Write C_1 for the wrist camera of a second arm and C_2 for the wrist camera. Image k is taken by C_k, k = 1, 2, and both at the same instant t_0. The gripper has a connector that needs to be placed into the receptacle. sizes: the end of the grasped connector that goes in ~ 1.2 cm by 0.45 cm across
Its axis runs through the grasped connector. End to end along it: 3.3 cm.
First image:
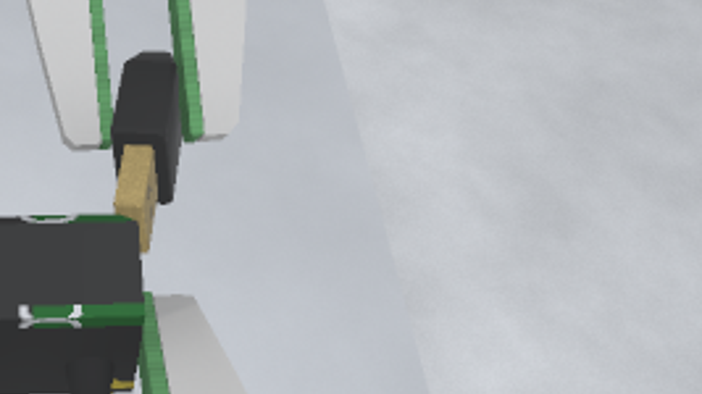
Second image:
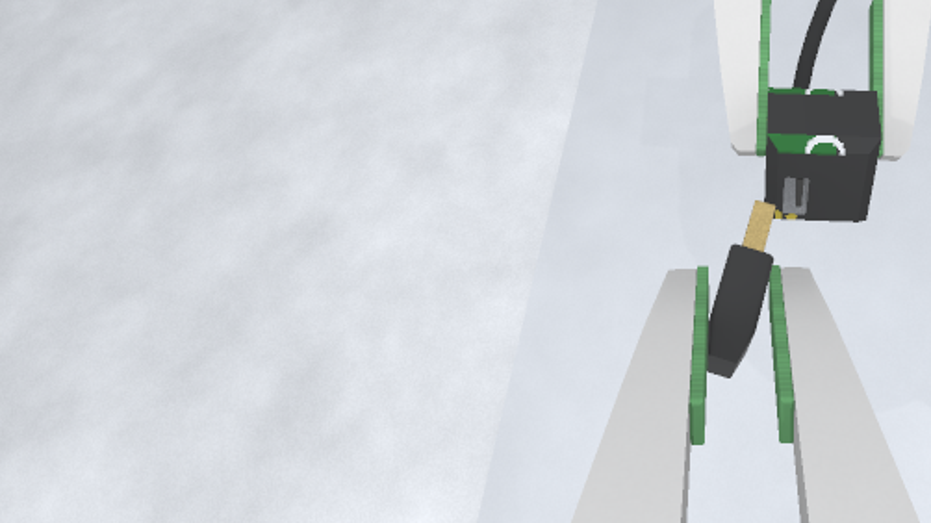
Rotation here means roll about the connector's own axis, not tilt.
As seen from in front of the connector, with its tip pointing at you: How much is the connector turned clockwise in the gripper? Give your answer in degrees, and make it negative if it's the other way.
-6.8
